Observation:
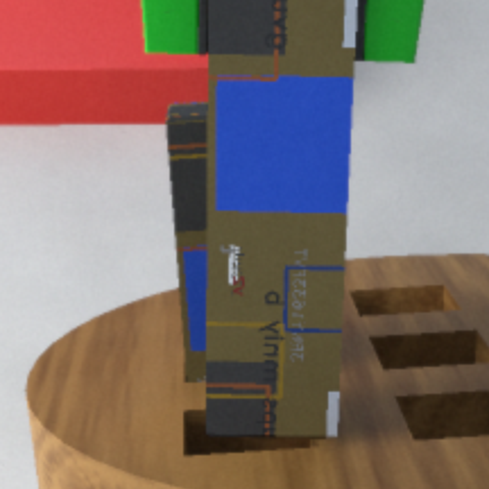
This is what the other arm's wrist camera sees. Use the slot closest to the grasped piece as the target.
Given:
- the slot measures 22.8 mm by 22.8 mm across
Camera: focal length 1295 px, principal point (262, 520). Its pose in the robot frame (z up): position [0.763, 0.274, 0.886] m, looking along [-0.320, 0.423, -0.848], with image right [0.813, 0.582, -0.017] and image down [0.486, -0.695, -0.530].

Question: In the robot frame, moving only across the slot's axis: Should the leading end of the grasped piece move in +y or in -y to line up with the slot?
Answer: -y
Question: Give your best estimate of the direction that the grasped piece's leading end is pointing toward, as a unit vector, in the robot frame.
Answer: [0.31, -0.50, -0.81]
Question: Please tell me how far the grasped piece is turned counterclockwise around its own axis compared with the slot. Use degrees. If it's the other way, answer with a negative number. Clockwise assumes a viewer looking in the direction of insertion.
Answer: -2.3
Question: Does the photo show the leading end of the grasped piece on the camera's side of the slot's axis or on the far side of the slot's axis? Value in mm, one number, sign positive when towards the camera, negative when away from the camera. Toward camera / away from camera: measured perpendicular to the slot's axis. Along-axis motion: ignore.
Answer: -0.1
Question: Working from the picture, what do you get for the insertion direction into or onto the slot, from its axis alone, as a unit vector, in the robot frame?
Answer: [0.35, -0.43, -0.83]
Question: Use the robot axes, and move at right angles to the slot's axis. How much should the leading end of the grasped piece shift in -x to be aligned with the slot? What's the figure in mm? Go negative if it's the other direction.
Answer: 3.0
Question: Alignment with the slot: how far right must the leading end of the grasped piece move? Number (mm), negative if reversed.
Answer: -3.9
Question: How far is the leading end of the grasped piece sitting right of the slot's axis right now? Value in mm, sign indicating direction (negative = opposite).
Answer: 3.9
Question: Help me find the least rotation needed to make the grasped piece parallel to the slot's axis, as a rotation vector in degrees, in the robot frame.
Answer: [4, -1, 2]
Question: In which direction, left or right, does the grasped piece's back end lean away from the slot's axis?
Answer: right
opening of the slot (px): (248, 428)
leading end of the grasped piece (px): (270, 419)
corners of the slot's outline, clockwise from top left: (183, 410), (308, 402), (319, 447), (182, 456)
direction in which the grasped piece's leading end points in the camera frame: [-0.02, 0.93, 0.37]
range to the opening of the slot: 22.7 cm
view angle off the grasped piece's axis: 72.5°
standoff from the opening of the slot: 1.3 mm
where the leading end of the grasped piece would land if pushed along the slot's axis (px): (270, 426)
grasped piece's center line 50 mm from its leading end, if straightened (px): (254, 122)
